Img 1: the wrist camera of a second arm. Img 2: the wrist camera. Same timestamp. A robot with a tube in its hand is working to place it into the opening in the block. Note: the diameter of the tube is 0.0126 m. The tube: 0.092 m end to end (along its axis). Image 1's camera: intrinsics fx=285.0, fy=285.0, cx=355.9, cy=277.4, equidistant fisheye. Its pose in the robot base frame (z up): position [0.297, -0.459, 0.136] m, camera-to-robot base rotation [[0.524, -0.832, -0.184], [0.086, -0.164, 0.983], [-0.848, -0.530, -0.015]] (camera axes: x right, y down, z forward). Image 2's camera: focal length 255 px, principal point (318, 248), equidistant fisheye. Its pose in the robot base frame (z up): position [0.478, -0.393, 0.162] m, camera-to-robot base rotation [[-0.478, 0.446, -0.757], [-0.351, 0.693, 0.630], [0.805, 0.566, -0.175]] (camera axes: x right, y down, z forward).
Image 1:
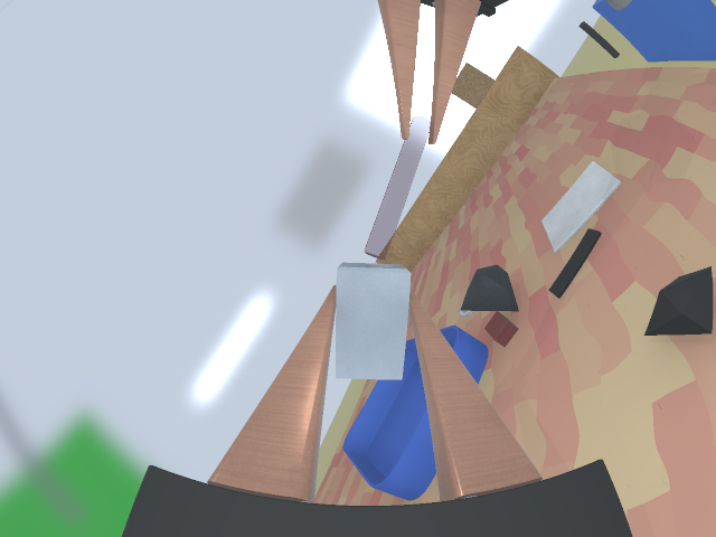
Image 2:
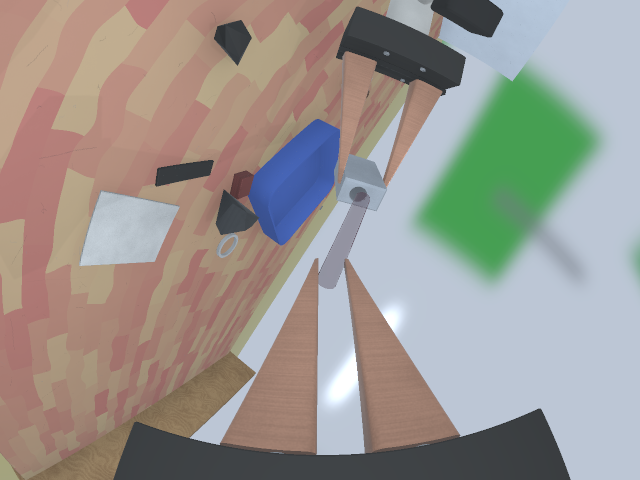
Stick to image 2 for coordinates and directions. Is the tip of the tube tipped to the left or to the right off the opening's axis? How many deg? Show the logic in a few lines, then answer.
Tip at (363, 197)
50 mm back along its center line: (346, 236)
If it were straight, that would be at (372, 235)
The difference has a component of 26.1 px to the left
At about 1.44 px/mm, that's 26.1 / 1.44 = 18.1 mm
Its rear end leans asin(18.1 / 50) = 21° that way, so its tip points to the right
So: 21 degrees right
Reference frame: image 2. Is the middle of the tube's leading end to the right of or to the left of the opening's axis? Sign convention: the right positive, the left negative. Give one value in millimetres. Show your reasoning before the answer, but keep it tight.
Tip at (363, 197), opening at (358, 194)
Gap along the axis ≈ 5.4 mm
Pushed straight in, it lands at (362, 194)
Its miss has a component of 4.1 px to the right
Scale that way ≈ 1.16 px/mm
Offset = 4.1 / 1.16 = 3.5 mm
So: 3.5
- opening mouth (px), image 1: (380, 265)
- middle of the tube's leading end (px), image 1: (374, 256)
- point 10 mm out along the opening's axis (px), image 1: (380, 247)
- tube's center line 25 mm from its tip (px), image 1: (389, 214)
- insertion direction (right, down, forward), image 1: [-0.03, 0.99, 0.17]
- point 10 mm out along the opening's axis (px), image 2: (359, 200)
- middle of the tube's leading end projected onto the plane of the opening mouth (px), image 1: (374, 265)
